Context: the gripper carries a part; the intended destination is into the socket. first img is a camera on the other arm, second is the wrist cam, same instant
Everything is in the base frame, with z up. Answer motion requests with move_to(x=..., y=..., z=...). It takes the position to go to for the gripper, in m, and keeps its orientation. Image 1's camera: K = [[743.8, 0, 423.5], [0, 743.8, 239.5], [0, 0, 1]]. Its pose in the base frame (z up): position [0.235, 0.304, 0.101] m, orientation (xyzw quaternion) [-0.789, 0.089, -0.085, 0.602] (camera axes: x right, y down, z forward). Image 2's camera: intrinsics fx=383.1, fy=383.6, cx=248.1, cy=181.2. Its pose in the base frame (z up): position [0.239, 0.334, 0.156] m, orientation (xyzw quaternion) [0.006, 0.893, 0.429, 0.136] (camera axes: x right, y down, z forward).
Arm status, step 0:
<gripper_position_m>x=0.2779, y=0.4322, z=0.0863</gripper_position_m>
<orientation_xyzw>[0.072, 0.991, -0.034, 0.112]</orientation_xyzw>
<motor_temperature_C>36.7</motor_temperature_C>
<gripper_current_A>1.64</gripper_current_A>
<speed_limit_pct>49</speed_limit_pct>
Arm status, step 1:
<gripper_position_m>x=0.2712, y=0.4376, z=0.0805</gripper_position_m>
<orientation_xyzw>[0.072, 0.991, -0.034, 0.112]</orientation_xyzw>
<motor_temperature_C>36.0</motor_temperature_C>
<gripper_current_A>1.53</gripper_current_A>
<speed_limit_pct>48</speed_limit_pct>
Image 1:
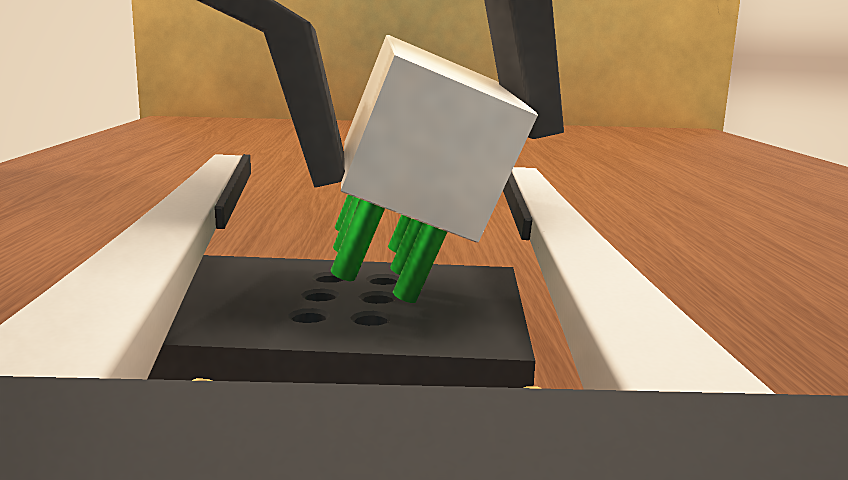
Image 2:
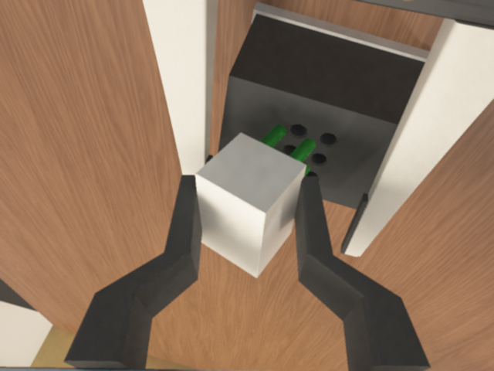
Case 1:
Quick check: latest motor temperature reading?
36.0 C
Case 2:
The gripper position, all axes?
x=0.2712, y=0.4376, z=0.0805
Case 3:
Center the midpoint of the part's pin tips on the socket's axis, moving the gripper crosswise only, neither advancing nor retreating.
move_to(x=0.2675, y=0.4445, z=0.0805)
